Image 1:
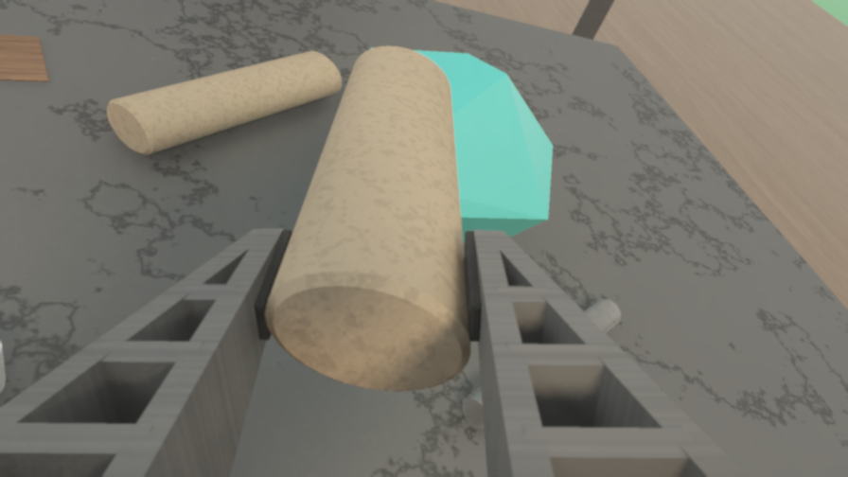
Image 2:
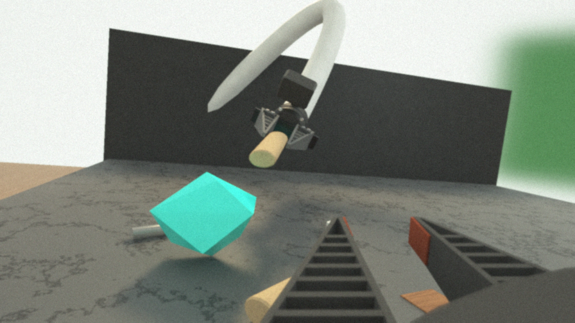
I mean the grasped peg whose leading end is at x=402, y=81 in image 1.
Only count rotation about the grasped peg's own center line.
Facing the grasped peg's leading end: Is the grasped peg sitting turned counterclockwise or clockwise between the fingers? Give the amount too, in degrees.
Counterclockwise, 20°
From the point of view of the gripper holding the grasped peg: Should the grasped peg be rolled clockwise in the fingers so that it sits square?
No
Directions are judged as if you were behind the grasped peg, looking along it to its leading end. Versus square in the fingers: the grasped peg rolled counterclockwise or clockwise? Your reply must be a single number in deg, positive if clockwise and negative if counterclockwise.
+20
